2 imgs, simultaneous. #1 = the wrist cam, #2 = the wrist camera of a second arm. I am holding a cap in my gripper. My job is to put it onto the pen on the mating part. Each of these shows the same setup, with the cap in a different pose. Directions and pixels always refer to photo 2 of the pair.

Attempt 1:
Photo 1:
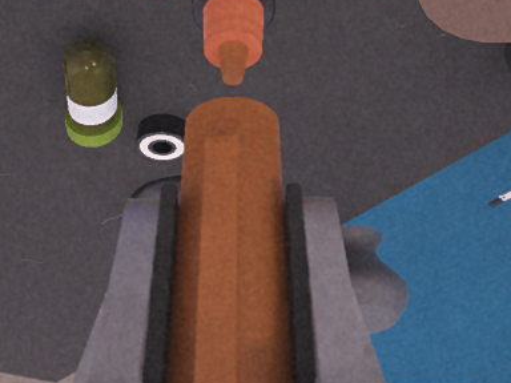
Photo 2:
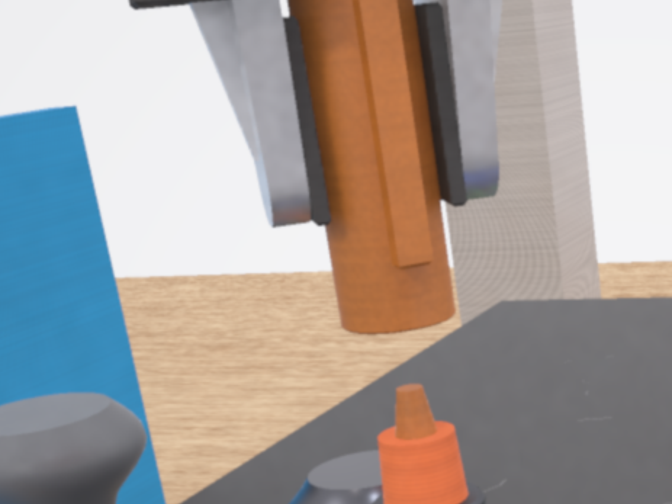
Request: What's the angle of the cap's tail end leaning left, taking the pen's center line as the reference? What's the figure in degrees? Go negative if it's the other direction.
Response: 0
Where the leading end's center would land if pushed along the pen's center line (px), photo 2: [409, 387]

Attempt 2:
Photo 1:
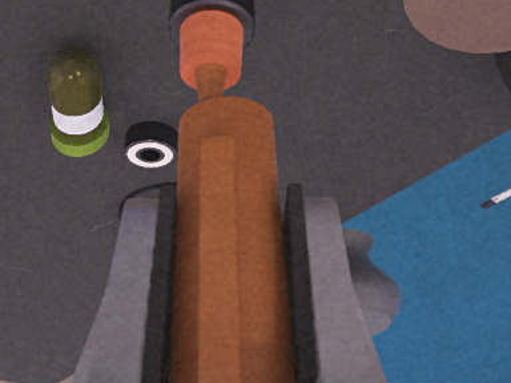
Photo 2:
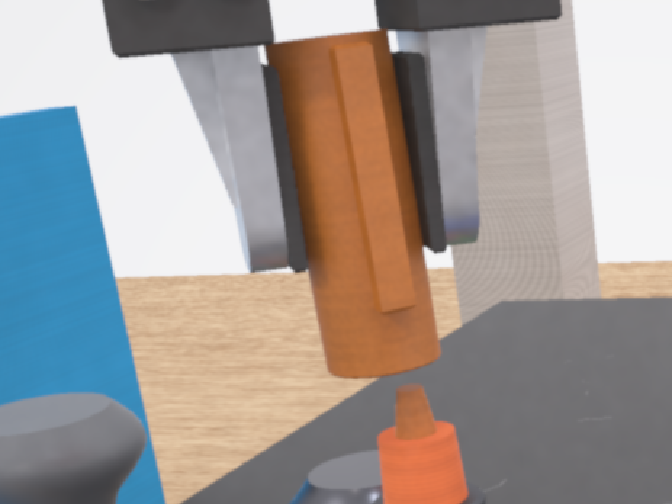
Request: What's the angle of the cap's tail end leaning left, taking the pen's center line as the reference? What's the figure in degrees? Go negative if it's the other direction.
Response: 1
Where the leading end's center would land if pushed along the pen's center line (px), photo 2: [389, 391]
